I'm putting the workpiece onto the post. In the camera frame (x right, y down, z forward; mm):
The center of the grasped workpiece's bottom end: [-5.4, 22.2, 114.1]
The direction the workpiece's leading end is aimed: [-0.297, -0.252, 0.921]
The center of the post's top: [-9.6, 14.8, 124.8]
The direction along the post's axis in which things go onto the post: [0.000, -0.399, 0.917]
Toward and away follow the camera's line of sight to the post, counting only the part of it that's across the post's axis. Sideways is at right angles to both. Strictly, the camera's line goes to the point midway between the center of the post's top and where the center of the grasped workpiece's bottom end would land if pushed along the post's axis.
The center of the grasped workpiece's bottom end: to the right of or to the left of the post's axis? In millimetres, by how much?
Right, 4 mm

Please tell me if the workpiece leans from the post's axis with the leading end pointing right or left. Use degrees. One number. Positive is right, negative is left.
-16

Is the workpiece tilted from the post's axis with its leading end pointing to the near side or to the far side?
Far side

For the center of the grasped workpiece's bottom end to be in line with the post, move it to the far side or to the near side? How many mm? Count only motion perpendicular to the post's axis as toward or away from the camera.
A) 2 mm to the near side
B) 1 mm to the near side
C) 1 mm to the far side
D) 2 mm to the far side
A
